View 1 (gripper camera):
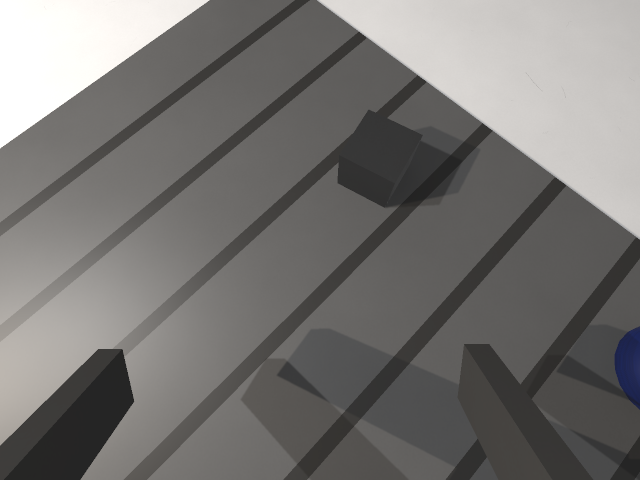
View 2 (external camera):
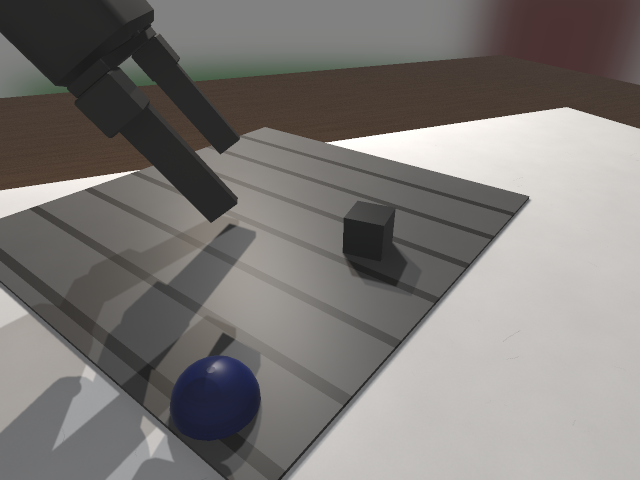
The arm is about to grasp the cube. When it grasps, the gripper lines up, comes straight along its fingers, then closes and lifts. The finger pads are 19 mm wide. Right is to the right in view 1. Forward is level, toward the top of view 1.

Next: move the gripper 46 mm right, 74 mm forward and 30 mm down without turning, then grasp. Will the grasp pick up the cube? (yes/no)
no

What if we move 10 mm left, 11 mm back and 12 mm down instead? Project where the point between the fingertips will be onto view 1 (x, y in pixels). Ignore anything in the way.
[264, 406]
